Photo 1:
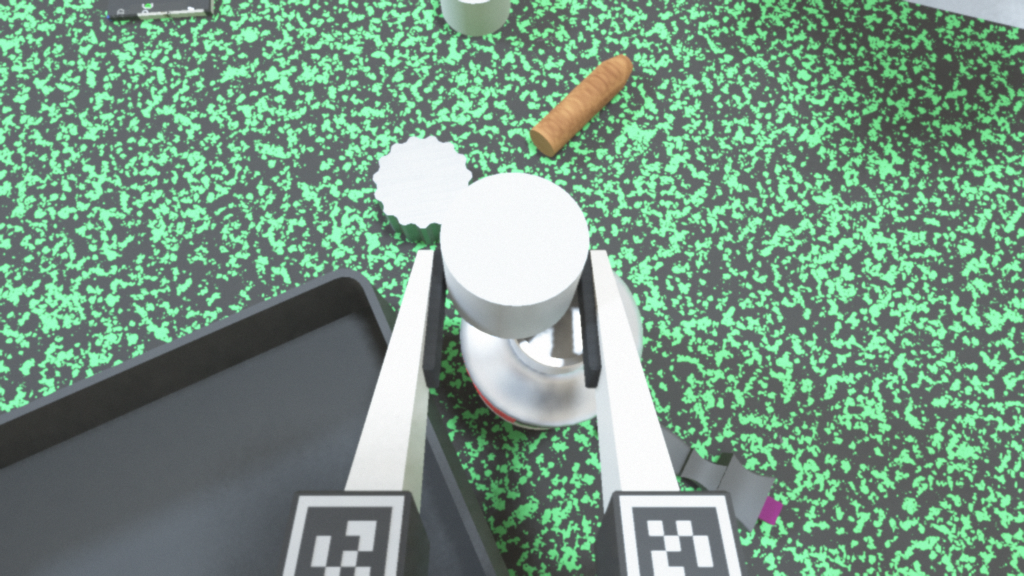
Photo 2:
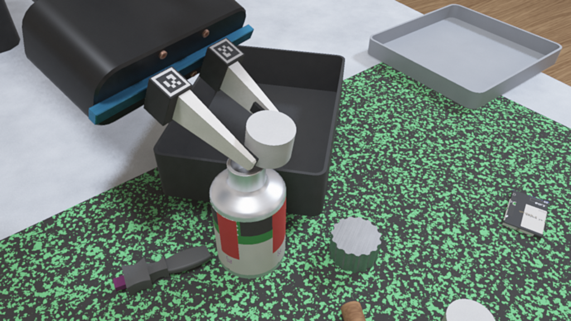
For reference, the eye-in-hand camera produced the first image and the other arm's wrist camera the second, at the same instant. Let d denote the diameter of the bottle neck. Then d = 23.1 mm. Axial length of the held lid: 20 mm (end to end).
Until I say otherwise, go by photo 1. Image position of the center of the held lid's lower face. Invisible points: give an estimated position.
[511, 278]

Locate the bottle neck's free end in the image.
[560, 316]

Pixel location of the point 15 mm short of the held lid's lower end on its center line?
[513, 247]

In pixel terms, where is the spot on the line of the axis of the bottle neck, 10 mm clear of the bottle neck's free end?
[564, 307]

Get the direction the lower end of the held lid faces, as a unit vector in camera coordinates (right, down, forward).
[-0.04, 0.39, 0.92]

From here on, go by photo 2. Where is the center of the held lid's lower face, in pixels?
[267, 151]

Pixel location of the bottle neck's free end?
[246, 162]

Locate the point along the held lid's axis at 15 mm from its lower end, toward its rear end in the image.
[270, 133]

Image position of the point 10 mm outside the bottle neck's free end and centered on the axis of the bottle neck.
[245, 149]

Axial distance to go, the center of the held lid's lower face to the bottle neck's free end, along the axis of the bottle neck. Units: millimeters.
5 mm

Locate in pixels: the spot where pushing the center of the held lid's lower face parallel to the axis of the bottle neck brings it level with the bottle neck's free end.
[267, 157]

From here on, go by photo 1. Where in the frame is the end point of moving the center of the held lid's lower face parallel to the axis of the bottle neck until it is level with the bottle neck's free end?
[510, 283]

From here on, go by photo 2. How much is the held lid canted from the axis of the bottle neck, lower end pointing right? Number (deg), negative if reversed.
-6

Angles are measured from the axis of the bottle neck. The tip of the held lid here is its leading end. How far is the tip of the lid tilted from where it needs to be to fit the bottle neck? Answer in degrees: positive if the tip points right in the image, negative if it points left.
-6°

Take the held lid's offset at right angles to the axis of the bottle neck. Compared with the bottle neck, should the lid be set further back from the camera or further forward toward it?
Further forward

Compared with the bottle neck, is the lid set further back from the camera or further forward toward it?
Further back

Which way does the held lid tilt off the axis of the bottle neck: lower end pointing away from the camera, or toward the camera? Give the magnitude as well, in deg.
away, 7°

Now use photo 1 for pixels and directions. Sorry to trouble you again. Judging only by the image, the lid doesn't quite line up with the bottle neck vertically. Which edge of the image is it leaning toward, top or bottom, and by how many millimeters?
Top, 8 mm

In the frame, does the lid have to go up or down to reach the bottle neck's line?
It has to go down in the frame.
